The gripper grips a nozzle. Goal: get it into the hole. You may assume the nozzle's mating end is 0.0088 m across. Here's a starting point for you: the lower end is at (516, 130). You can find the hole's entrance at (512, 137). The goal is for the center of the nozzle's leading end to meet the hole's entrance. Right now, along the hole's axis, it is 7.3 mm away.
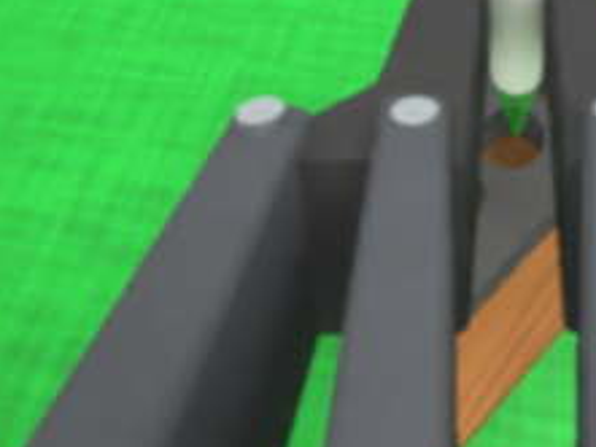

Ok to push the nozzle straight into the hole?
Yes. It's lined up and straight, so push it straight in.
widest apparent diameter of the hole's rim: 65 px
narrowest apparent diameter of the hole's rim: 62 px
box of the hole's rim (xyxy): [480, 106, 544, 168]
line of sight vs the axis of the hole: 22°
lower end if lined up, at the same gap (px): (512, 124)
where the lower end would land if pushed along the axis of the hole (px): (516, 143)
